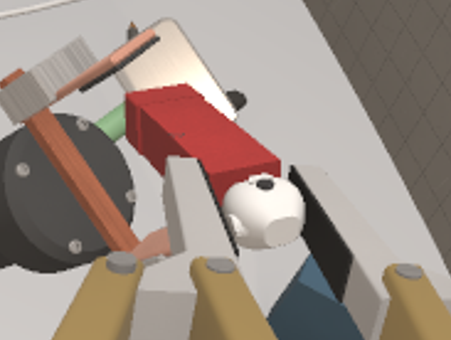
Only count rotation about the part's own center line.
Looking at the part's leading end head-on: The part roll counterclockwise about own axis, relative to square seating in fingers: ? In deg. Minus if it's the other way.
-10

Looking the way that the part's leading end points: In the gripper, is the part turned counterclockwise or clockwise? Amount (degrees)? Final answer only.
10° counterclockwise

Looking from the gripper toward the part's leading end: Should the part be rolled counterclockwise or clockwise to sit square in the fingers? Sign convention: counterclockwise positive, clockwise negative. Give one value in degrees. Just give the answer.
-10

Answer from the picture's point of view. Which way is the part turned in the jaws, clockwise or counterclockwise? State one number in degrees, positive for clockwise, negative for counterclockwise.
-10
